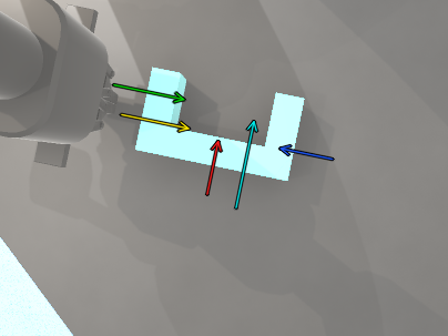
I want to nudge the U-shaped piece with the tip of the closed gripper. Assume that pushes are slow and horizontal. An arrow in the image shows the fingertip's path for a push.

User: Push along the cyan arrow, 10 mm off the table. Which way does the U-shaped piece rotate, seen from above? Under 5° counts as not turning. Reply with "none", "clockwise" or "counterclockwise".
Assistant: counterclockwise
